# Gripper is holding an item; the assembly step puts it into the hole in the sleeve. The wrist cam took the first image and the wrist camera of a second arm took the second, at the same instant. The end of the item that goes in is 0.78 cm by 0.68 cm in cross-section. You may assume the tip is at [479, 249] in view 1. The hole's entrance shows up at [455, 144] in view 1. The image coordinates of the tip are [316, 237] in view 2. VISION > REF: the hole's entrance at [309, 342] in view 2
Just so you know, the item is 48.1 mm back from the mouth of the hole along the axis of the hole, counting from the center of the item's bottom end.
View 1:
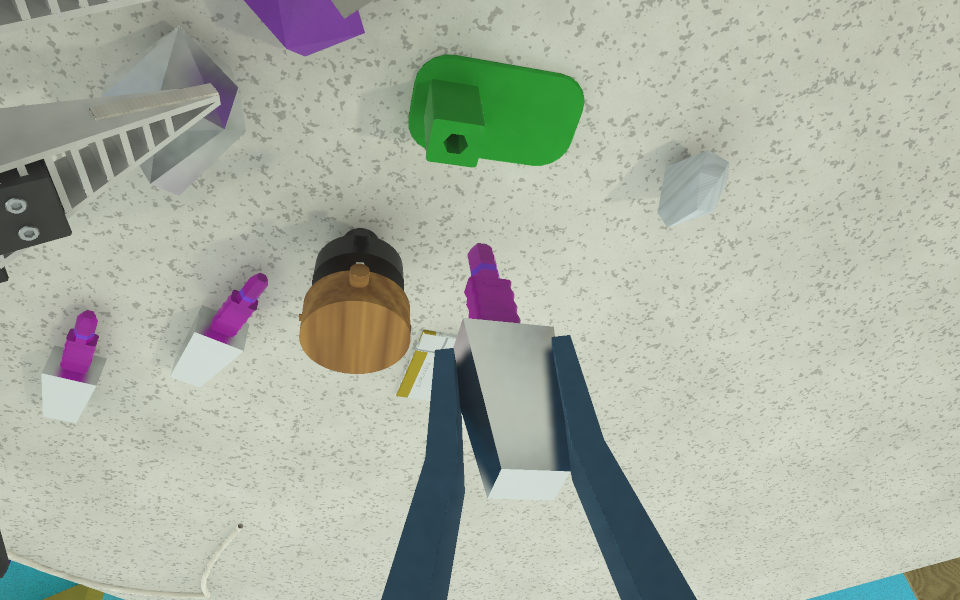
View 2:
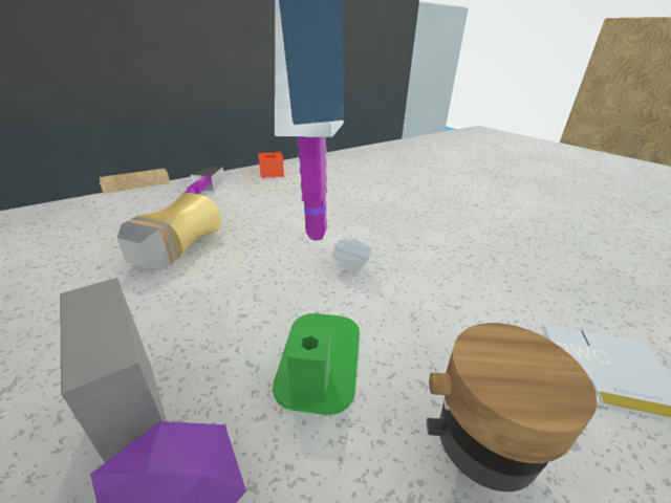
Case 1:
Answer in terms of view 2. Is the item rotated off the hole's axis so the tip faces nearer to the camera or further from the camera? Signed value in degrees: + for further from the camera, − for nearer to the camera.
-2

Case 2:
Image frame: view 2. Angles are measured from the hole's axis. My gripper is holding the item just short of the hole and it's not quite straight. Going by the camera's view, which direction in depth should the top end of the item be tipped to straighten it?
Toward the camera

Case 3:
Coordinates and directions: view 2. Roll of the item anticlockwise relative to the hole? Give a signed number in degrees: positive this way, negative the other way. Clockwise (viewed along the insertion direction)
-2

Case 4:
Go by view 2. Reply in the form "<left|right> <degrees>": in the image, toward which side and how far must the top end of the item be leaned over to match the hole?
right 2

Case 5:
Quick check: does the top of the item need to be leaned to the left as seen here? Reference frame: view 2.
No.

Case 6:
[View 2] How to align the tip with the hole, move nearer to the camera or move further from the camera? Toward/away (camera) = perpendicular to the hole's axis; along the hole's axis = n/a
Nearer
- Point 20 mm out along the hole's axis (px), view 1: [459, 180]
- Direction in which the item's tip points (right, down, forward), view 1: [-0.13, -0.68, 0.72]
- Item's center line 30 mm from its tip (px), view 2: [312, 150]
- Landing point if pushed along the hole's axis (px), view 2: [316, 336]
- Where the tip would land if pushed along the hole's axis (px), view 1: [467, 152]
